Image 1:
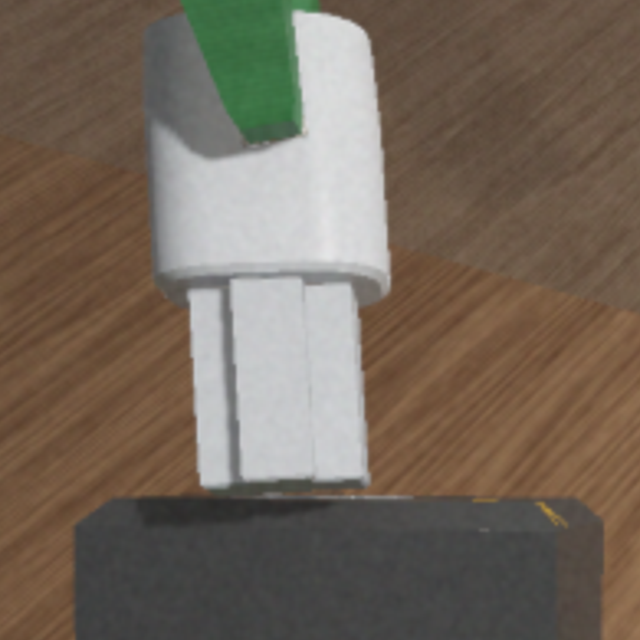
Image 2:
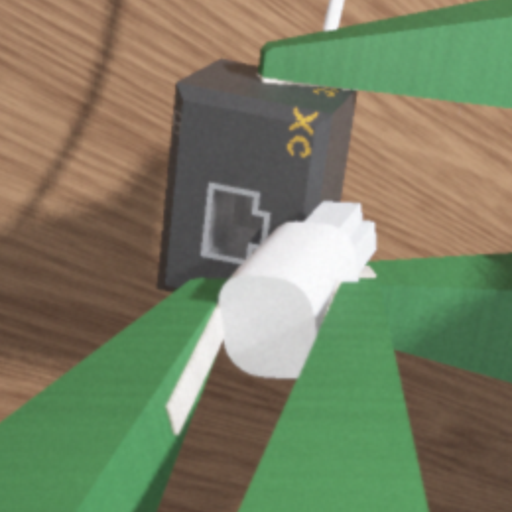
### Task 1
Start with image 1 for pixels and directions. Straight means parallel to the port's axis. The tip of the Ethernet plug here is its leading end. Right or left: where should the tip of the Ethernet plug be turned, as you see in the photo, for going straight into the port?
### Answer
left
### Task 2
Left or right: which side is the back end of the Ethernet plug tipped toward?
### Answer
Left
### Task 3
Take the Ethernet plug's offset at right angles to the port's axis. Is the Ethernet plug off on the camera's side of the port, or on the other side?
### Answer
the camera's side
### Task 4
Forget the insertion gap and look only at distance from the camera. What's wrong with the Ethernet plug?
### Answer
Too close to the camera.
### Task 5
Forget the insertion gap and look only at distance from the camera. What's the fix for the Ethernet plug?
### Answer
Move it away from the camera.
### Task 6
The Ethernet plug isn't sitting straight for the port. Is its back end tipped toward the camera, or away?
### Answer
Away
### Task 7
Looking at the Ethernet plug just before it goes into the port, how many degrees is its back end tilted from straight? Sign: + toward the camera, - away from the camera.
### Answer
-8°
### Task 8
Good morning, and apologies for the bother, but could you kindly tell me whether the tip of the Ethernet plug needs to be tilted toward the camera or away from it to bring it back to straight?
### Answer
Away
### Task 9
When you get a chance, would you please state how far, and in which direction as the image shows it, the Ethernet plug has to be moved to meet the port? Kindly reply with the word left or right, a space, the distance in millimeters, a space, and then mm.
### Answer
right 3.2 mm
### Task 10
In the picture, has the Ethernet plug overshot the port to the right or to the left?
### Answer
It has overshot to the left.
